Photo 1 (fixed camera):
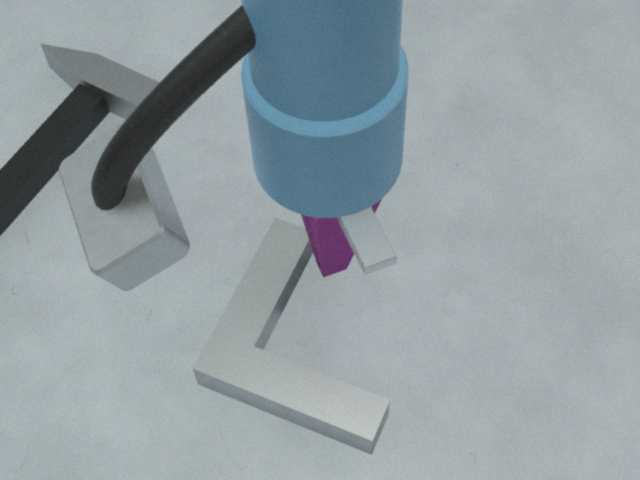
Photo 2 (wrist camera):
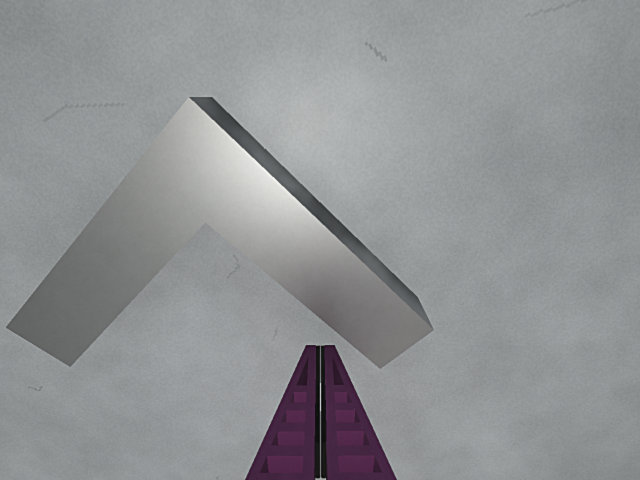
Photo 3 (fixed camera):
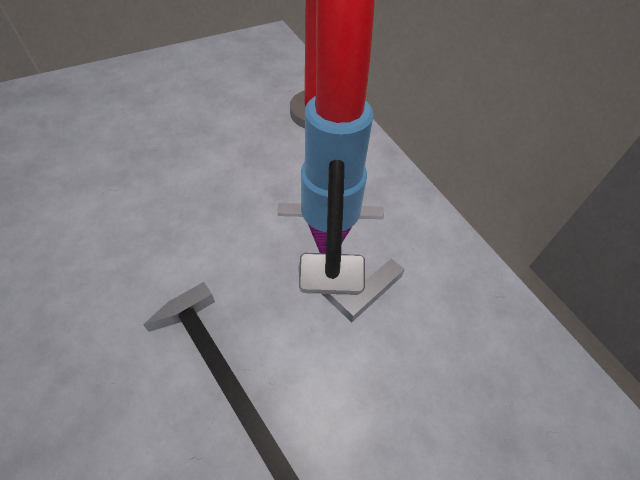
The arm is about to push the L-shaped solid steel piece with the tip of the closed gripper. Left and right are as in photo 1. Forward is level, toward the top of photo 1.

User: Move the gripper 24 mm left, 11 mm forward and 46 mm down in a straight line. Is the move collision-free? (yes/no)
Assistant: no
